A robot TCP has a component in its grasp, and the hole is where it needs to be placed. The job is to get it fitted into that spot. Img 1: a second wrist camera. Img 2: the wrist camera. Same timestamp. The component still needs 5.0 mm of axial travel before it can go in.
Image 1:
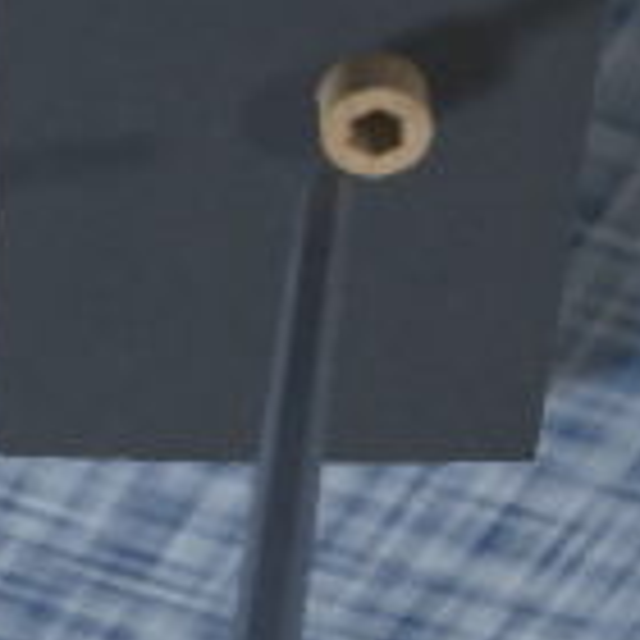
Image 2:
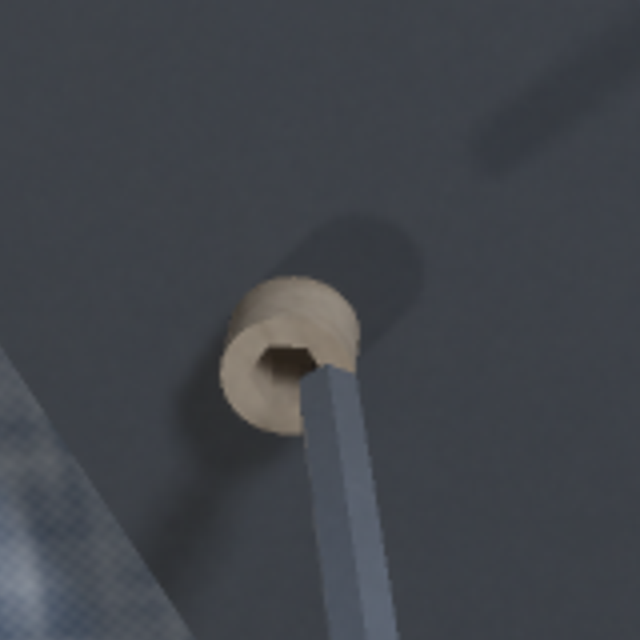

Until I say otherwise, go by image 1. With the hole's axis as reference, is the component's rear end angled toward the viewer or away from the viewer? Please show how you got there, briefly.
If it were straight, the component would be seen about 39° from end-on
It's seen about 32° from end-on
Its rear end leans 39 - 32 = 7° toward the viewer, so its leading end points away from the viewer
Final answer: toward
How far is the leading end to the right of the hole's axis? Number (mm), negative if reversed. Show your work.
Leading end at [326, 189], hole at [376, 133]
Gap along the axis ≈ 5.0 mm
Pushed straight in, it lands at [322, 143]
Its miss has a component of 54.9 px to the left
Scale that way ≈ 14.97 px/mm
Offset = 54.9 / 14.97 = 3.7 mm
Final answer: -3.7
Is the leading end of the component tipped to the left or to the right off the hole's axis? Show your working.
Leading end at [326, 189]
30 mm back along its center line: [289, 471]
If it were straight, that would be at [354, 521]
The difference has a component of 59.0 px to the left
At about 18.48 px/mm, that's 59.0 / 18.48 = 3.2 mm
Its rear end leans asin(3.2 / 30) = 6° that way, so its leading end points to the right
Final answer: right
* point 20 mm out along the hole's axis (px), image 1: [400, 331]
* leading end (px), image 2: [327, 388]
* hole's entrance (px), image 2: [287, 376]
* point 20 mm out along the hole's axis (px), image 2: [246, 610]
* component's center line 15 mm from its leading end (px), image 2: [354, 576]
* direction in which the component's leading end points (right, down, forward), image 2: [-0.14, -0.35, 0.93]
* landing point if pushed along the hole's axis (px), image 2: [335, 337]
